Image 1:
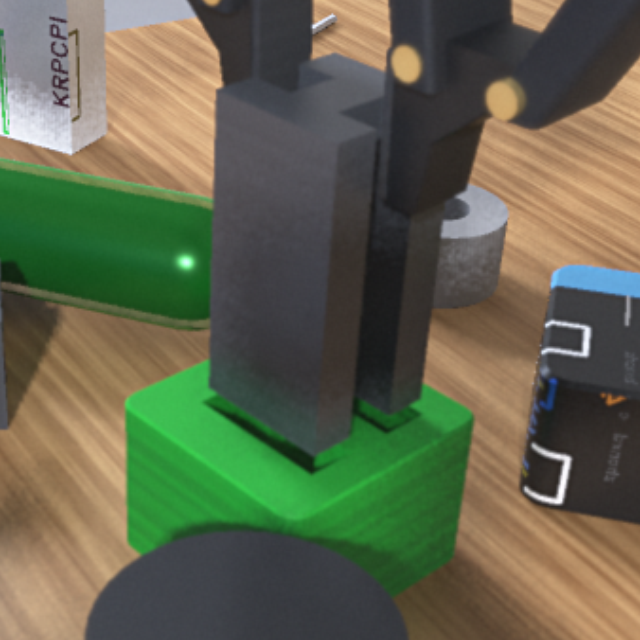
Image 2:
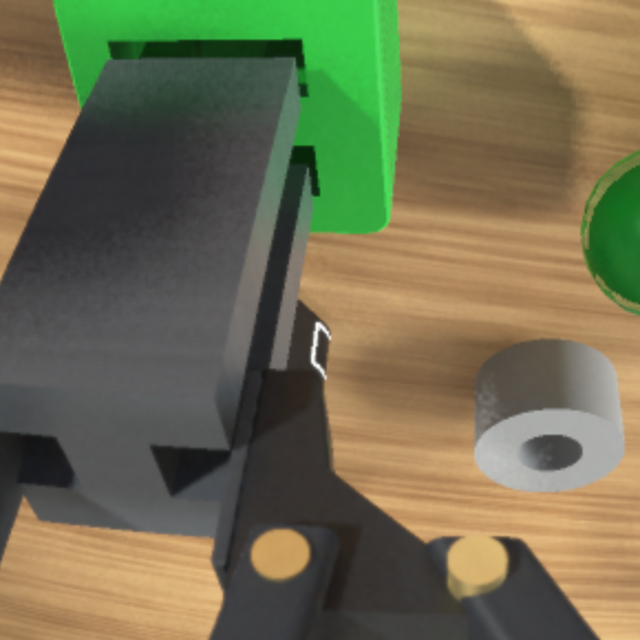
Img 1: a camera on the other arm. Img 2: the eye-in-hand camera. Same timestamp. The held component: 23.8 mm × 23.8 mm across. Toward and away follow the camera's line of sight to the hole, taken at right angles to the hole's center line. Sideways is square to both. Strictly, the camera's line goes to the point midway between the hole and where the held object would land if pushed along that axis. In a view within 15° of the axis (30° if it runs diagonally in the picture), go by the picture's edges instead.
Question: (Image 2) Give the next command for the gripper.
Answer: It's lined up and straight, so push it straight in.

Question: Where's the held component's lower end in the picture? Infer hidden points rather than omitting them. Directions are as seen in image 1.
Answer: (314, 393)

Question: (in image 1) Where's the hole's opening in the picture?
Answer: (311, 408)

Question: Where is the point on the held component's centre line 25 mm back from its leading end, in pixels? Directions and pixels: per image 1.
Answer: (324, 254)

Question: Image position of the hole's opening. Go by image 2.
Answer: (216, 121)

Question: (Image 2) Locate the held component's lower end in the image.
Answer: (213, 136)

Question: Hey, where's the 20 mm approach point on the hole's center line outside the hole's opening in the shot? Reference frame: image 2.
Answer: (182, 227)

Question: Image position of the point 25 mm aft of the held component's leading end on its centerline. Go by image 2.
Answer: (169, 277)

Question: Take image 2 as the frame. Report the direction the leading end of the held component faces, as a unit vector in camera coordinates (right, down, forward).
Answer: [0.00, -0.60, 0.80]

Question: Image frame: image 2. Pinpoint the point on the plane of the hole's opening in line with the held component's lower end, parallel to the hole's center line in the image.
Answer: (217, 124)

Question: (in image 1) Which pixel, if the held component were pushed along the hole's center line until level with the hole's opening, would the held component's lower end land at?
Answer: (313, 407)
